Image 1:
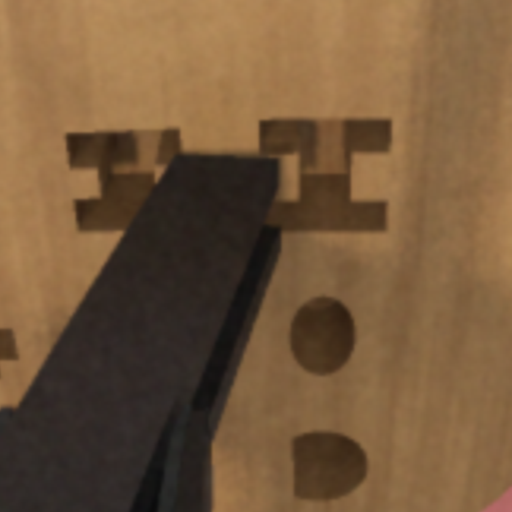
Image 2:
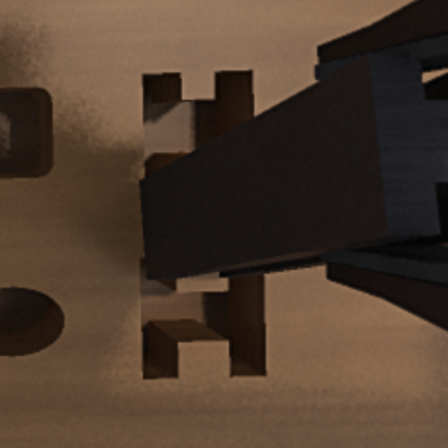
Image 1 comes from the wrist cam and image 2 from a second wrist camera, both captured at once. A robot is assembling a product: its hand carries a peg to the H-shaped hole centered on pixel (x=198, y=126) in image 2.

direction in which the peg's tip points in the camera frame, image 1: [0.15, -0.64, 0.75]
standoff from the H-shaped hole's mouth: 4.3 mm
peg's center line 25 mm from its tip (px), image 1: (196, 269)
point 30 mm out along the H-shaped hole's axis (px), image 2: (248, 125)
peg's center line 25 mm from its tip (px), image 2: (236, 214)
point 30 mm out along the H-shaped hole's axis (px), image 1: (105, 266)
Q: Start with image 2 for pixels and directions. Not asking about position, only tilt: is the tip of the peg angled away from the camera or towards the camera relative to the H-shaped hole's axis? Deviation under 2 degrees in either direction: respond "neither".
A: neither
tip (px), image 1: (229, 202)
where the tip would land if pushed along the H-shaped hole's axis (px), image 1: (230, 191)
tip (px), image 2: (192, 228)
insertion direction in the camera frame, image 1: [-0.03, -0.68, 0.73]
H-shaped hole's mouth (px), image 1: (127, 182)
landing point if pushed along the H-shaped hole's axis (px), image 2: (186, 226)
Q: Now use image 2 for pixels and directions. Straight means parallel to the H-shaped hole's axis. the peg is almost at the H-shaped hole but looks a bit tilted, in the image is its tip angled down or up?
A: its tip is angled down.
